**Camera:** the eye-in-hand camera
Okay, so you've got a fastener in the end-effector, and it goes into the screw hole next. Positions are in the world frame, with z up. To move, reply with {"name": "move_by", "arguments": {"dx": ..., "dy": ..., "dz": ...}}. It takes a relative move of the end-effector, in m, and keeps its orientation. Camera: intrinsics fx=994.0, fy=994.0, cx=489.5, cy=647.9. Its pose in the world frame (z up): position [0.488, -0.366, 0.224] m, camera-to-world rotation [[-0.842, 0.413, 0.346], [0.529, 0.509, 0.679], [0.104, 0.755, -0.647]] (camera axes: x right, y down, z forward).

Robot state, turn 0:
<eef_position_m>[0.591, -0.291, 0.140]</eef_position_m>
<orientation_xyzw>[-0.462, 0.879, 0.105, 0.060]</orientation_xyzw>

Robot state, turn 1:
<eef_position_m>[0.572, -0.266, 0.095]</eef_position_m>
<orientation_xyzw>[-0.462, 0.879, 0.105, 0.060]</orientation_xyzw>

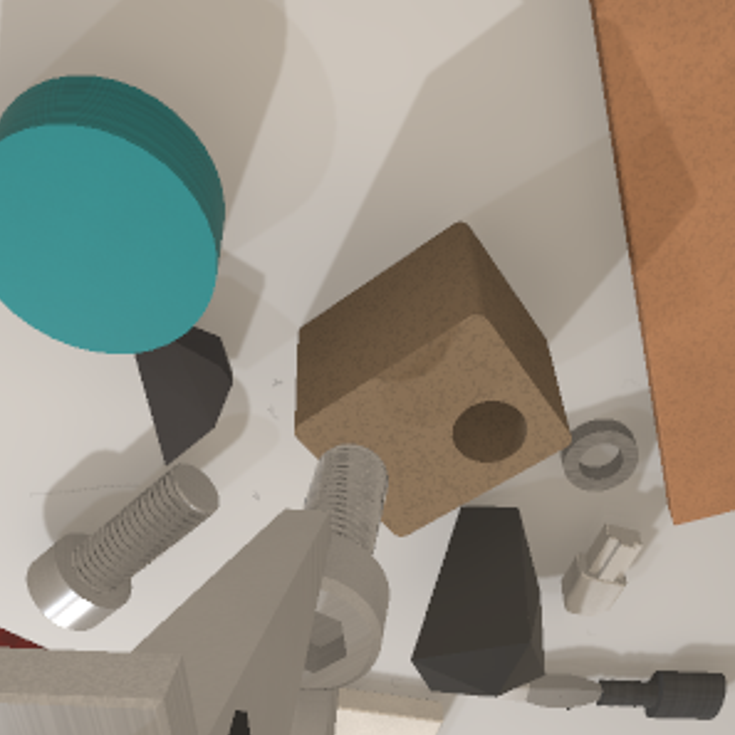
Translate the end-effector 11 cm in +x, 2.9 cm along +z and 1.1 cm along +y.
{"name": "move_by", "arguments": {"dx": 0.110, "dy": 0.011, "dz": 0.029}}
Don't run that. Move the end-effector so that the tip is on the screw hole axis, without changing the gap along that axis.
{"name": "move_by", "arguments": {"dx": -0.026, "dy": 0.018, "dz": 0.000}}
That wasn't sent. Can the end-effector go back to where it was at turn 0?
{"name": "move_by", "arguments": {"dx": 0.019, "dy": -0.025, "dz": 0.045}}
